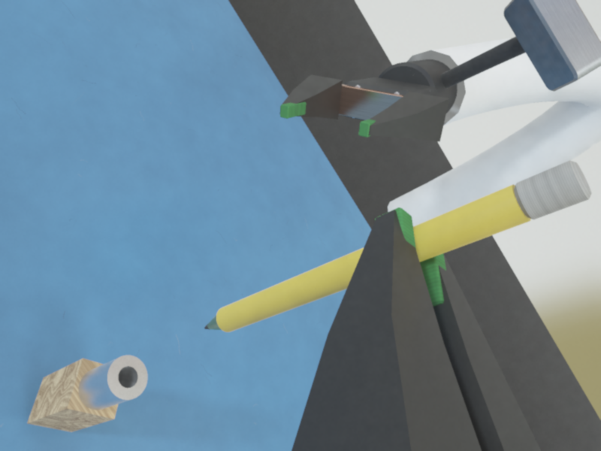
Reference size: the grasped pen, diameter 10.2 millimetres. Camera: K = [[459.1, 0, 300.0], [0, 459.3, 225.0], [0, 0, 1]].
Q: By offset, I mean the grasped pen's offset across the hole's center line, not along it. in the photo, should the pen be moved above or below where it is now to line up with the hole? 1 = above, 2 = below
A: 2
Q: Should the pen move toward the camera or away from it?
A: away
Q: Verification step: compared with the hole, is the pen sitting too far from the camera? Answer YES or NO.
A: NO
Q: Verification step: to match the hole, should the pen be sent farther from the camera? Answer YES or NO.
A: YES
